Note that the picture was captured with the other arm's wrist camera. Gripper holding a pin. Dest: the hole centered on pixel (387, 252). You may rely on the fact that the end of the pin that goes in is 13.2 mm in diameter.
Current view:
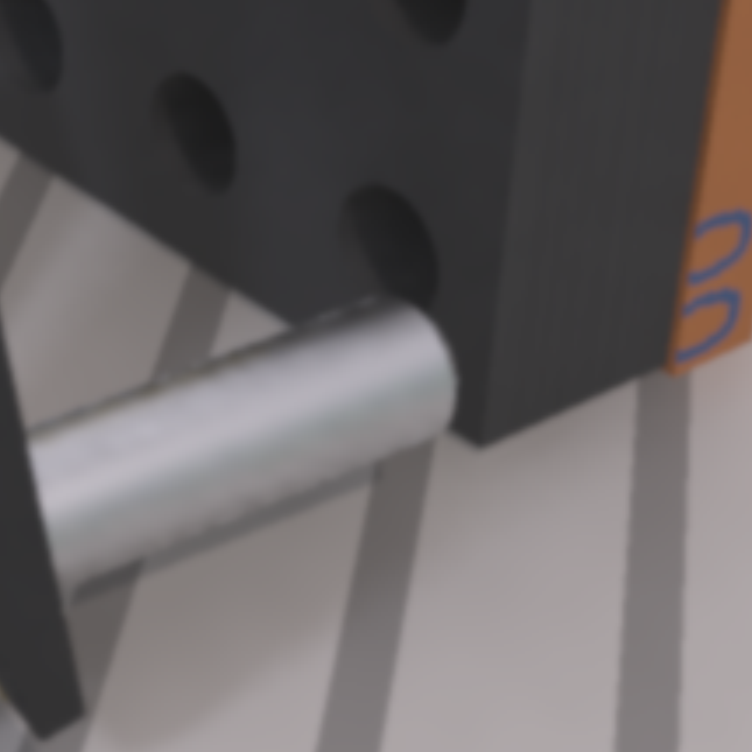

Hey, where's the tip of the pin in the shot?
(420, 359)
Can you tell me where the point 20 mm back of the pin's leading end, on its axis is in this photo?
(236, 432)
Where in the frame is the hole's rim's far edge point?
(346, 270)
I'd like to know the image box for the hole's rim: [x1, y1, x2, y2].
[337, 183, 438, 320]
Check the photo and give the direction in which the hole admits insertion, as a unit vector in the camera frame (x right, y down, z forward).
[0.82, -0.27, 0.49]
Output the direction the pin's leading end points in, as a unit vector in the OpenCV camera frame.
[0.86, -0.27, 0.43]
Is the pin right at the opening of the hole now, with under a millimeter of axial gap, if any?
No
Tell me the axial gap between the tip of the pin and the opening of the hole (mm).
10.4
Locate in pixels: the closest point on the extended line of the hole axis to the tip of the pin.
(303, 285)
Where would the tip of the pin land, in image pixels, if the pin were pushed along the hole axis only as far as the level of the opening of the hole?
(504, 323)
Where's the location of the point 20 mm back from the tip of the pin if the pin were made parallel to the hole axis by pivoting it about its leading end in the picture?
(246, 434)
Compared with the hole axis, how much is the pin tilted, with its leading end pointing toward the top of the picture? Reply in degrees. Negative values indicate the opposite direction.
-1.3
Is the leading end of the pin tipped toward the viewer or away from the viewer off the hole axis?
Toward
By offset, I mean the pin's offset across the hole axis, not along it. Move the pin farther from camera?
Yes
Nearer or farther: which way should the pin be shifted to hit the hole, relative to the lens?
Farther
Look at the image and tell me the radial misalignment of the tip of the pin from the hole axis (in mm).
15.1
